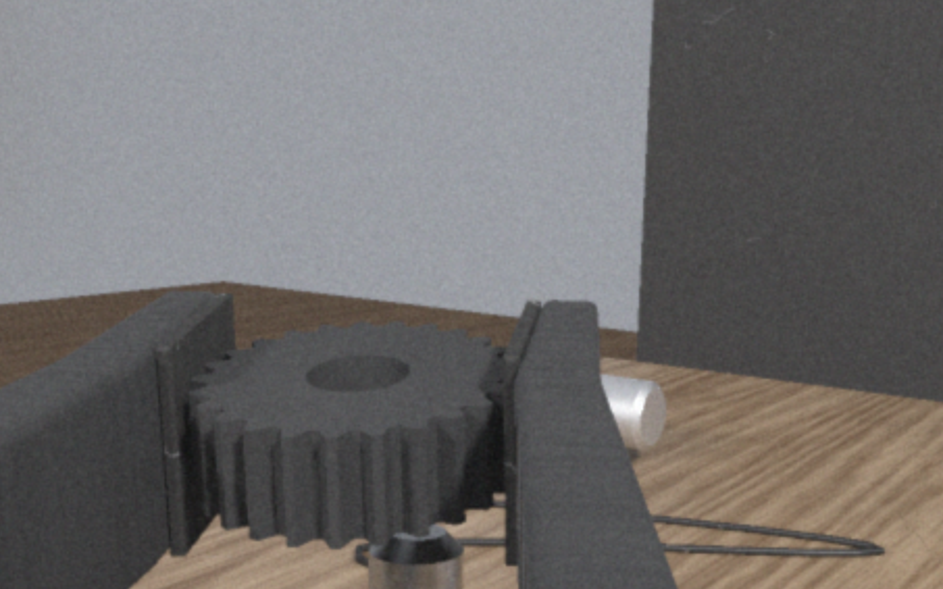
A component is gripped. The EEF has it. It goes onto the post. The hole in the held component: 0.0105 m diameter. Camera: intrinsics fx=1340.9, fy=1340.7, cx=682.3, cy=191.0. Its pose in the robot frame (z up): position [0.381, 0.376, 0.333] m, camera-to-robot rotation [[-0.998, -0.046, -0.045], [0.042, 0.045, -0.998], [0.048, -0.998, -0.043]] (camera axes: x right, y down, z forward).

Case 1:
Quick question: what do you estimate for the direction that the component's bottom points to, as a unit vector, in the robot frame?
[-0.04, -0.19, -0.98]
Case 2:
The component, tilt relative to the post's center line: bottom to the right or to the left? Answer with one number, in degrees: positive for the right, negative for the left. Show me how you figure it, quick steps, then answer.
Bottom at [362, 472]
10 mm back along its center line: [358, 382]
If it were straight, that would be at [366, 377]
The difference has a component of 6.5 px to the left
At about 9.93 px/mm, that's 6.5 / 9.93 = 0.7 mm
Its back end leans asin(0.7 / 10) = 4° that way, so its bottom points to the right
Final answer: 4
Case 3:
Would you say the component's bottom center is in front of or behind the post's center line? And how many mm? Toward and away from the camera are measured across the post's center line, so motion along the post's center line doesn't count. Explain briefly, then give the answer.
Bottom at [362, 472], post at [417, 531]
Gap along the axis ≈ 6.7 mm
Pushed straight on, it lands at [359, 535]
Its miss has a component of 3.6 px toward the viewer
Scale that way ≈ 2.85 px/mm
Offset = 3.6 / 2.85 = 1.3 mm
Final answer: in front, 1.3 mm
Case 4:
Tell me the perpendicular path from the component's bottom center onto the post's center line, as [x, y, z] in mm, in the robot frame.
[-5.7, -2.2, 0.0]
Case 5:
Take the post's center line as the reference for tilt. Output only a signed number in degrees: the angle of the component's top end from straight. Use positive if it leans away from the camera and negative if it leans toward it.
-10
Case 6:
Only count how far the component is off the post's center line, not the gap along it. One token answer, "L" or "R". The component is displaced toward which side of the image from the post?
L
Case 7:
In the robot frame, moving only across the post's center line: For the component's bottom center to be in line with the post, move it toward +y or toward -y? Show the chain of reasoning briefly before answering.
Move to the right ≈ 6.0 mm, along [-0.99, -0.16, 0.00]
Move away from the viewer ≈ 1.2 mm, along [0.16, -0.99, 0.00]
y: 6.0 × -0.16 + 1.2 × -0.99 = -2.1 mm
Final answer: -y
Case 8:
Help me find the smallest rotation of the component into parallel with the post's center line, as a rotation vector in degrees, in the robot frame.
[11, -2, 0]
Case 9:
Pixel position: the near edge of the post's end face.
[418, 539]
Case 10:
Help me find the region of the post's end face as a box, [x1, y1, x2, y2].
[389, 523, 445, 539]
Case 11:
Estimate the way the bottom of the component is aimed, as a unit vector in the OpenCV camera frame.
[-0.02, 0.97, 0.23]
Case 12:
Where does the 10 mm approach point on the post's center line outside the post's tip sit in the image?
[421, 438]
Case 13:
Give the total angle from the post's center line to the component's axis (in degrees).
11°
